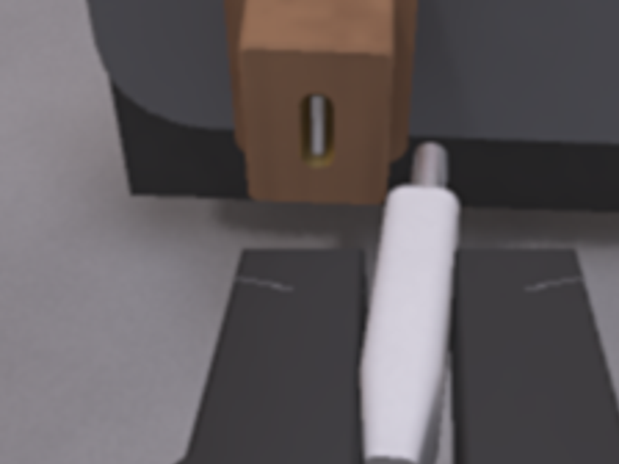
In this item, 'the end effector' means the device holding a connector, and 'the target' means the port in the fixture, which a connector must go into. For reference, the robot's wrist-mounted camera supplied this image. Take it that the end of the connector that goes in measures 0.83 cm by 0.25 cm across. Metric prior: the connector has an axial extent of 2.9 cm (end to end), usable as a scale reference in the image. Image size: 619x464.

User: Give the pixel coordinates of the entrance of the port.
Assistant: (316, 131)
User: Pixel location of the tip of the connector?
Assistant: (430, 179)
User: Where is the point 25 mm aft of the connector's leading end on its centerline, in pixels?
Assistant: (398, 433)
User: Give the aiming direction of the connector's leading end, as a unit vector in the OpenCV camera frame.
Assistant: [0.10, -0.76, 0.65]
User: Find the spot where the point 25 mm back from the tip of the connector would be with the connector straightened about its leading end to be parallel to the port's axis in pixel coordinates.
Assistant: (434, 436)
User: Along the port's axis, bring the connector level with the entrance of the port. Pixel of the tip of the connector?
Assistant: (429, 108)
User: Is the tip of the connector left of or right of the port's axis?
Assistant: right
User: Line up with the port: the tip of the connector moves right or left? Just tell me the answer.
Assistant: left
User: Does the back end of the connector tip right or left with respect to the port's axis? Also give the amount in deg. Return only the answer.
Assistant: left, 6 deg
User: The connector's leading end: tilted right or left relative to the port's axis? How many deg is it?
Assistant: right, 6 deg
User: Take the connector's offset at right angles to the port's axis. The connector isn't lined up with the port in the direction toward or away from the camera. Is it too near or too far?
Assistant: Too near
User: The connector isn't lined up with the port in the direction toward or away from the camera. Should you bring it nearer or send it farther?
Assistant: Farther
